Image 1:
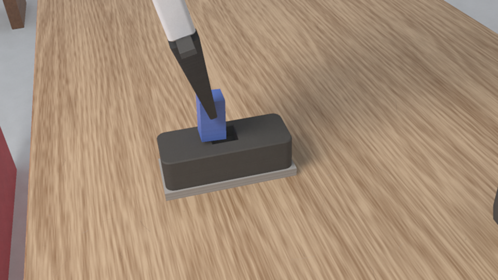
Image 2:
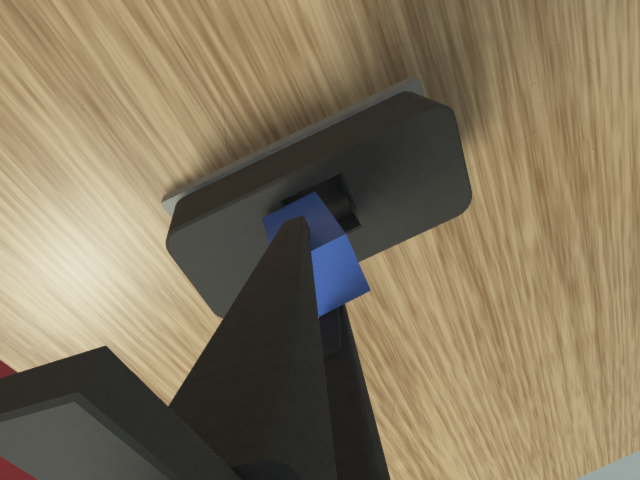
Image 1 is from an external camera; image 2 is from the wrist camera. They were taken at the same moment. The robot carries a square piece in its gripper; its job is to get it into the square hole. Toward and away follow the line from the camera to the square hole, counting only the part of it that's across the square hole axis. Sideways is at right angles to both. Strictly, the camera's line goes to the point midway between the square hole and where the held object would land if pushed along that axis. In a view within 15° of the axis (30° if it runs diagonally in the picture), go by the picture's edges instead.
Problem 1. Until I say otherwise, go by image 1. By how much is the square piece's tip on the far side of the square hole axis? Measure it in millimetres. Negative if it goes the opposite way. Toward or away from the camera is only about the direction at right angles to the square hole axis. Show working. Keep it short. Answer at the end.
Image 1: tip at (211, 134), square hole at (223, 134)
Image 2: tip at (300, 228), square hole at (323, 214)
Let g be the gap along the axis, d the offset away from image 1's camera, and s the offset to the right in image 1
s ≈ -11.8 mm
In image 1 it looks 1.2 mm out along the axis: 0.82 g + 0.58 d + 0.01 s = 1.2
In image 2 it looks 1.3 mm out along the axis: 0.46 g - 0.87 d + 0.15 s = 1.3
Solving: g = 3.0 mm, d = -1.9 mm
Answer: -1.9
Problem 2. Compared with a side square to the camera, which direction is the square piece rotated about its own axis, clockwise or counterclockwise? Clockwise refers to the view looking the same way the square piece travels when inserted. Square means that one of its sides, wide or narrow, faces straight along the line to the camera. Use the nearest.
counterclockwise
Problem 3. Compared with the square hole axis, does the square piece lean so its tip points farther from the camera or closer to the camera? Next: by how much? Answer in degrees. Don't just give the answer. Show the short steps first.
If it were straight, the square piece would be seen about 55° from end-on
It's seen about 58° from end-on
Its rear end leans 58 - 55 = 3° farther from the camera, so its tip points closer to the camera
Answer: 3° closer
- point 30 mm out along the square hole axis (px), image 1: (220, 110)
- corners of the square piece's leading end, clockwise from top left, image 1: (197, 129), (221, 126), (226, 138), (201, 142)
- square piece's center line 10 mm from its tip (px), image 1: (211, 125)
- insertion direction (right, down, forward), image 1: [0.04, 0.81, 0.59]
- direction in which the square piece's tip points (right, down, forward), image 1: [0.00, 0.84, 0.55]
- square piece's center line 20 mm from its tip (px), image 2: (310, 248)
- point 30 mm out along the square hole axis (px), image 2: (339, 246)
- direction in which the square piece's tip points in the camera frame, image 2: [-0.22, -0.43, 0.88]
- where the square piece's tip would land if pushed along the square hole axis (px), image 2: (299, 225)
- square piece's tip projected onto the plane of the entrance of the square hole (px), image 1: (212, 136)
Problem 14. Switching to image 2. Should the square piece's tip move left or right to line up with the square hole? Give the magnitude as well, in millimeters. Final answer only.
11.9 mm right
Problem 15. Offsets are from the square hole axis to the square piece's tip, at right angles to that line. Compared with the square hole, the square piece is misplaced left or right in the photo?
Left
